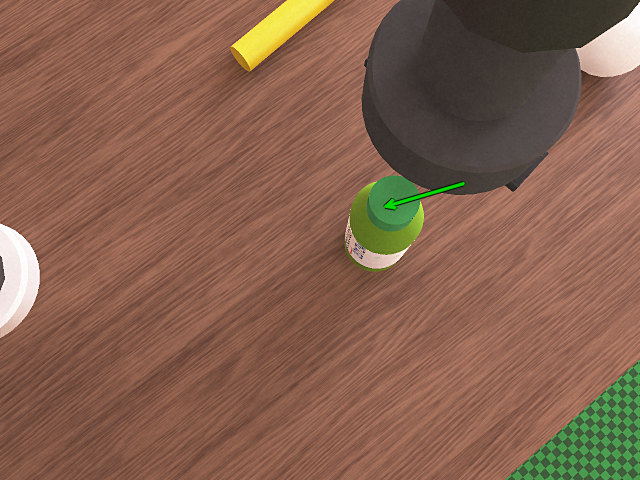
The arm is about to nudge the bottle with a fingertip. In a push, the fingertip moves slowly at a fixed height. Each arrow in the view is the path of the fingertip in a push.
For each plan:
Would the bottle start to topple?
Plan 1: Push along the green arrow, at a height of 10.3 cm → Yes.
